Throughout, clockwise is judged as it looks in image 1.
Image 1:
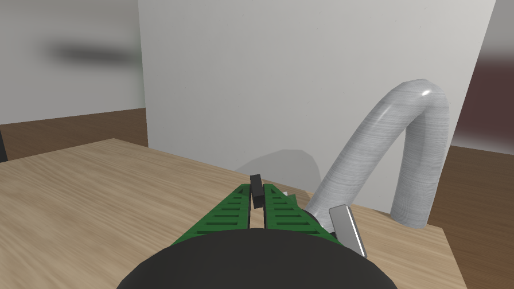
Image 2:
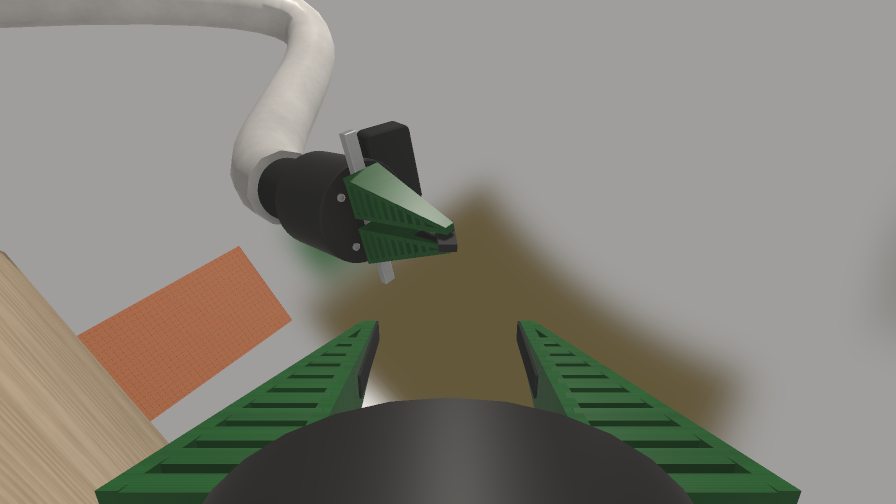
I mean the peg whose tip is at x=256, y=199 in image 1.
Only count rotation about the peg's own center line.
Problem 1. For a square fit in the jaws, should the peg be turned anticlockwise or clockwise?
clockwise
